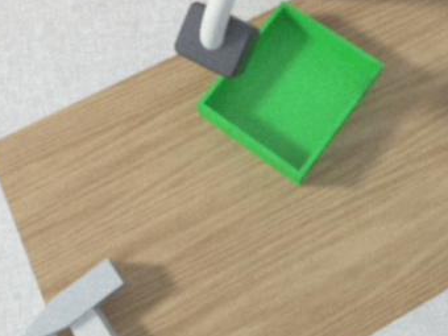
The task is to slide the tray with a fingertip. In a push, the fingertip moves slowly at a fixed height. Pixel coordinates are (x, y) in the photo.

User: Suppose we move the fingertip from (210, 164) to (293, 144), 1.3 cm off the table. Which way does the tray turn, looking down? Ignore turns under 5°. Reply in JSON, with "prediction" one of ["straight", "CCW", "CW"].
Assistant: {"prediction": "CCW"}
